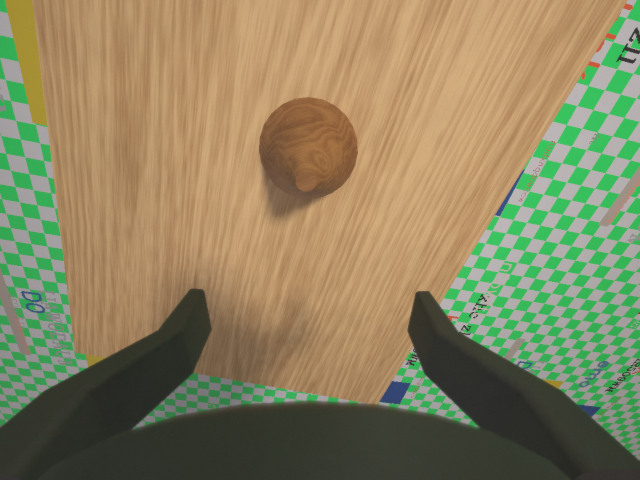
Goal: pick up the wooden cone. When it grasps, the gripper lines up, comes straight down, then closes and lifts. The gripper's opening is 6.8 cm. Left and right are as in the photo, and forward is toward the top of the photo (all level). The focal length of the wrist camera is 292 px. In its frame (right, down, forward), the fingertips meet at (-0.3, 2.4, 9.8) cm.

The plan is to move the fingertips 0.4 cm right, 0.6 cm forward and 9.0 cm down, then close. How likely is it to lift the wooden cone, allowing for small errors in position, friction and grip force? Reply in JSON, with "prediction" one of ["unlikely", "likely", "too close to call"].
{"prediction": "unlikely"}

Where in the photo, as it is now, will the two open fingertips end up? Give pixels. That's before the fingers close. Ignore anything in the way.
(261, 201) and (374, 203)

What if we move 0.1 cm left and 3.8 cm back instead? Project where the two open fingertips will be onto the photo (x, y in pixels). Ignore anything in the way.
(222, 385) and (394, 385)

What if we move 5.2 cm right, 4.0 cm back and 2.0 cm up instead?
(364, 439) and (560, 439)

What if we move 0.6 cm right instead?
(227, 310) and (429, 312)

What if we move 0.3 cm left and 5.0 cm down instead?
(235, 240) and (375, 242)

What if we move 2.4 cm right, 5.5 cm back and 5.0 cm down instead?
(296, 324) and (414, 325)

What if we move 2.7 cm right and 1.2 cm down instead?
(291, 288) and (472, 289)

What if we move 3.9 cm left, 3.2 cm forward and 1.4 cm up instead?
(0, 249) and (286, 253)
